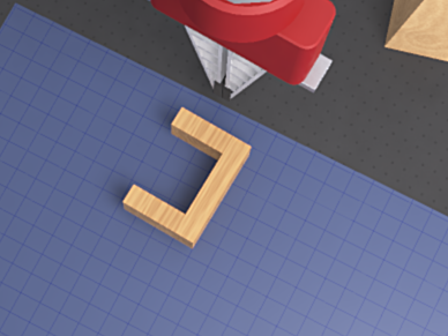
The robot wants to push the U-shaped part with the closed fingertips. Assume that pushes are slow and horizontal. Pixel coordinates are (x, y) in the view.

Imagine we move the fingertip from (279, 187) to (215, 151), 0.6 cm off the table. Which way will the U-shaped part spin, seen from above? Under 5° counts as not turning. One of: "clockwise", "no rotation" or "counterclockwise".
counterclockwise
